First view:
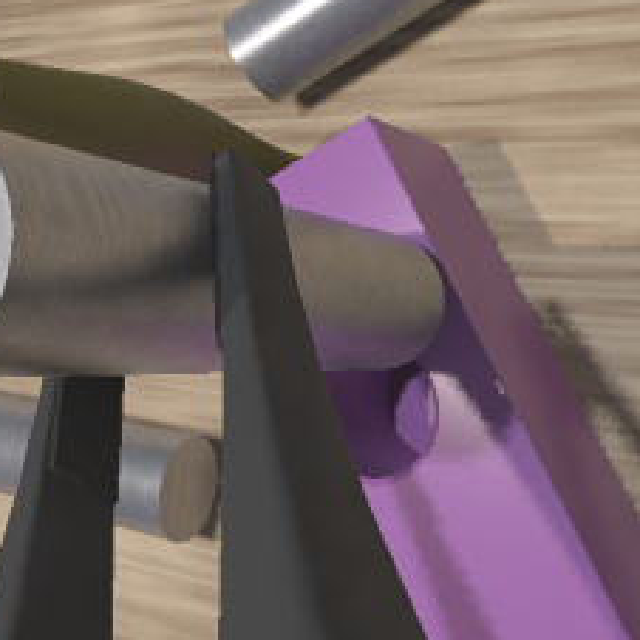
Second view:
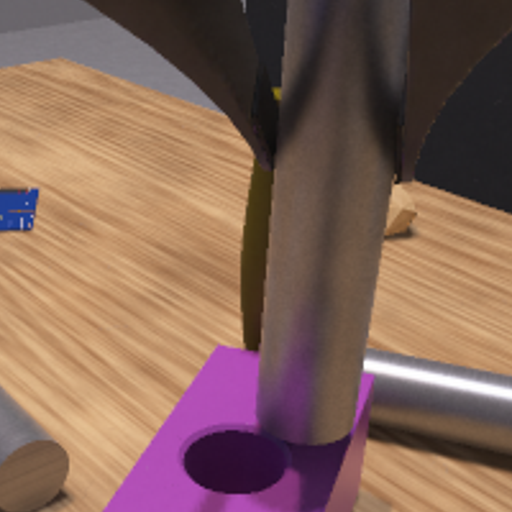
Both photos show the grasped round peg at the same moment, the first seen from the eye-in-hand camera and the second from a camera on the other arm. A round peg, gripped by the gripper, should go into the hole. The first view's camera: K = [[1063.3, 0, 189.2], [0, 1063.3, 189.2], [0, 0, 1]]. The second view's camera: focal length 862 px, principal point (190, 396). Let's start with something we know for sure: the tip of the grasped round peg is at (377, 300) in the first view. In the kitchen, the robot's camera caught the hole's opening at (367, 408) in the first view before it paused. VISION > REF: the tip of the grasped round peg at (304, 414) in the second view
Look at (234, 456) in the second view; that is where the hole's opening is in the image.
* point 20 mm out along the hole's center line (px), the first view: (319, 414)
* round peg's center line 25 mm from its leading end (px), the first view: (318, 293)
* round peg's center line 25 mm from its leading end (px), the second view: (314, 330)
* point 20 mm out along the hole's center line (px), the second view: (237, 390)
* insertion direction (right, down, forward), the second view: [0.00, 0.83, 0.56]
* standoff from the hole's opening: 5.8 mm
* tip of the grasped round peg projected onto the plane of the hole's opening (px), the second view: (302, 432)
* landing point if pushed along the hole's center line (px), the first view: (389, 301)
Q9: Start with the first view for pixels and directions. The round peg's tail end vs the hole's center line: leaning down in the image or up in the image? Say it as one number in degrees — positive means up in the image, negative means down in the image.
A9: 1
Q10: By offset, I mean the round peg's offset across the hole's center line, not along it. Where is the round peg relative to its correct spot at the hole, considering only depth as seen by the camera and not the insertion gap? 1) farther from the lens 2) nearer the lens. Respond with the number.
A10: 2
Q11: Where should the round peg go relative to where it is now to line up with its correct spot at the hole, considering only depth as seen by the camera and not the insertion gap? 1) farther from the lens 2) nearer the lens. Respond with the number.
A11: 1
